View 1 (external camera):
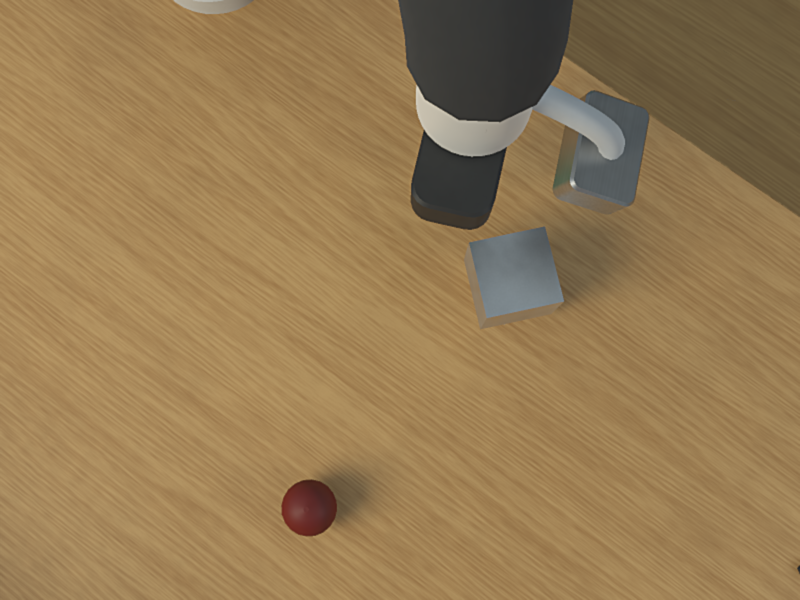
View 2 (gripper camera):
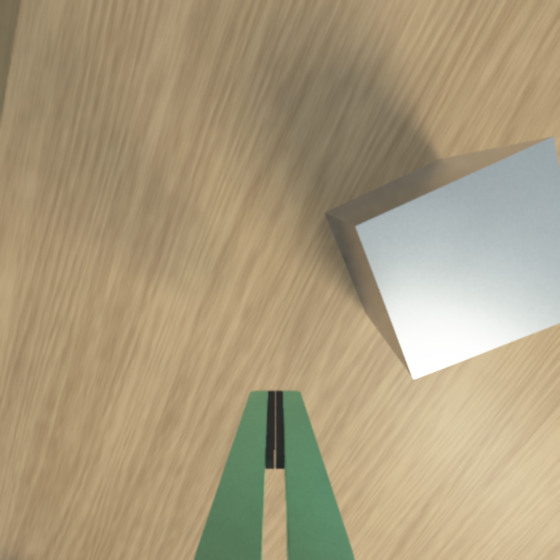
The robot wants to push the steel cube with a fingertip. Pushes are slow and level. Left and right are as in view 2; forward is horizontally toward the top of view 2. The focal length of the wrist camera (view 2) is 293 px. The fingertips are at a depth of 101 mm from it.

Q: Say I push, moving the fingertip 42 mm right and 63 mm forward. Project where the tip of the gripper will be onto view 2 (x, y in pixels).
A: (423, 207)

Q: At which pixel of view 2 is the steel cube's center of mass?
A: (428, 253)

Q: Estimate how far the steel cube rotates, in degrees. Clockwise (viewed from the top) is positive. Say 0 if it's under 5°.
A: 38

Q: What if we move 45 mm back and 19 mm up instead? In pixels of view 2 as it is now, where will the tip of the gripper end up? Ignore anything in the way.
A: (275, 550)

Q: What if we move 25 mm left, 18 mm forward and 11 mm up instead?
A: (189, 367)

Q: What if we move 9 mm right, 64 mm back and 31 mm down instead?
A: (294, 460)

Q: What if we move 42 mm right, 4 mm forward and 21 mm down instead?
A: (378, 353)

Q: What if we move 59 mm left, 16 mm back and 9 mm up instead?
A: (96, 454)

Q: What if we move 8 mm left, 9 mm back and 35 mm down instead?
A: (258, 362)
